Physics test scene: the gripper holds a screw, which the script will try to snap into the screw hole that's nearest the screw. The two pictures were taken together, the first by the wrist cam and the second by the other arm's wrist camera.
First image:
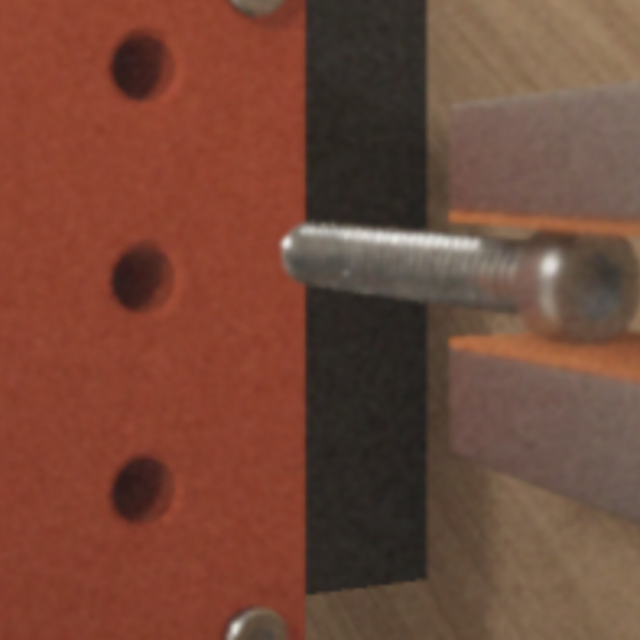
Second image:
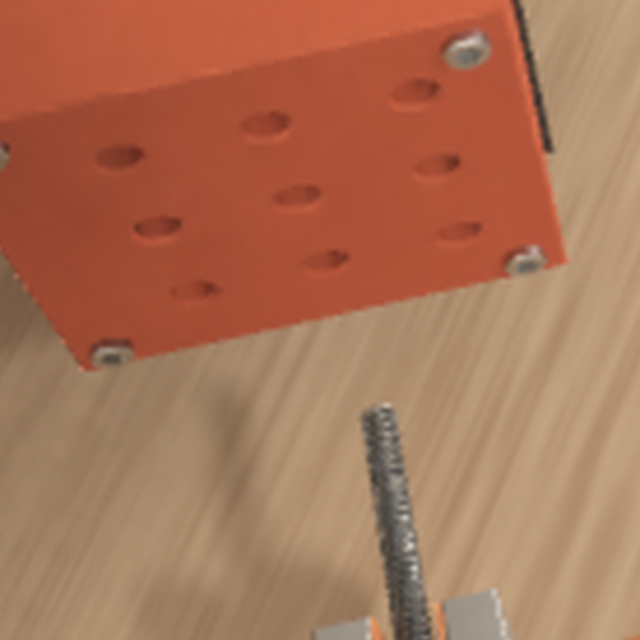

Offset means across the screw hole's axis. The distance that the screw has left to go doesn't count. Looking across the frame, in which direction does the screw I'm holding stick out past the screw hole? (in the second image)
To the right.
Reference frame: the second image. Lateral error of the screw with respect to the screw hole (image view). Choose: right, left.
Right
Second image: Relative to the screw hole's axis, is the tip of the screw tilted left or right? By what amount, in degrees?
0.0°
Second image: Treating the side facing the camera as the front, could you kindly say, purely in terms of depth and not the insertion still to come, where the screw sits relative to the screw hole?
Behind it
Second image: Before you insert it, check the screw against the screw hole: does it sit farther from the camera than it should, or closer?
Farther
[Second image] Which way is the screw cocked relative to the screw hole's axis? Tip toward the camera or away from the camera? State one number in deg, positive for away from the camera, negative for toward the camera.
-1.2
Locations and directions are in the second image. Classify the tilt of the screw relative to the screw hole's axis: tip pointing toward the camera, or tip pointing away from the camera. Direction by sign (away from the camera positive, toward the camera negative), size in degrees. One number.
-1.2
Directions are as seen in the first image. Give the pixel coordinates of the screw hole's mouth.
[147, 280]
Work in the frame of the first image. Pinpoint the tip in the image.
[308, 253]
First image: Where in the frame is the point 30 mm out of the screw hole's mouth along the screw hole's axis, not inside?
[310, 306]
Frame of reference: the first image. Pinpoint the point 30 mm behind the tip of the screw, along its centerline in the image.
[529, 278]
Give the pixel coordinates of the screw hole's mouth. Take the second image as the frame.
[326, 264]
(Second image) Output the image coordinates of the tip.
[378, 412]
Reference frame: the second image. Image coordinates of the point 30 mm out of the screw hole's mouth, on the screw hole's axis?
[357, 474]
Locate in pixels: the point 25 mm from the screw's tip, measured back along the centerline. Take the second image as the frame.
[407, 598]
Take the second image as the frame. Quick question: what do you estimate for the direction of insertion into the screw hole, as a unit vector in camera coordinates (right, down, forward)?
[-0.20, -0.82, 0.54]
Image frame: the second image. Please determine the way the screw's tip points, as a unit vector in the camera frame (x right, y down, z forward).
[-0.20, -0.83, 0.52]
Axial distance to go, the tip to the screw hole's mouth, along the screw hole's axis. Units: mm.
20.1 mm
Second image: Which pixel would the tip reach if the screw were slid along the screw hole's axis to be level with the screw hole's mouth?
[357, 276]
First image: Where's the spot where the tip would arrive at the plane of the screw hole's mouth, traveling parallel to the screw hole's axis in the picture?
[201, 241]
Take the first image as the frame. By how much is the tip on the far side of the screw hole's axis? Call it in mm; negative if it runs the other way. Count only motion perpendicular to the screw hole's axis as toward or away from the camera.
4.3
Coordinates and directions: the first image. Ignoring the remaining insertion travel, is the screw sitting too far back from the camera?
Yes.
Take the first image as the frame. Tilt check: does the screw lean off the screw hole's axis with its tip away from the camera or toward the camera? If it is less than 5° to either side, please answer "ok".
ok
